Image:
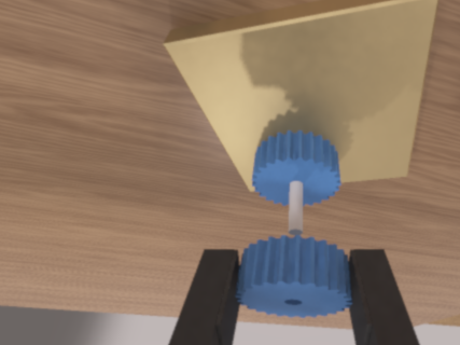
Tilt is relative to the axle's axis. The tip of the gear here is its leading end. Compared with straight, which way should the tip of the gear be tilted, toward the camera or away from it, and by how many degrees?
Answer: Toward the camera, 3°
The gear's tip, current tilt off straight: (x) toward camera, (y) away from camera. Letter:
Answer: y
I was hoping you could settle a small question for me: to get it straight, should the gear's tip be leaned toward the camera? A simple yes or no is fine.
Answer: Yes
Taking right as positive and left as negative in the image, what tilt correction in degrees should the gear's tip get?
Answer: -2°
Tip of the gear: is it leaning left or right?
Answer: Right.
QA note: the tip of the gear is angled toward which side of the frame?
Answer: Right
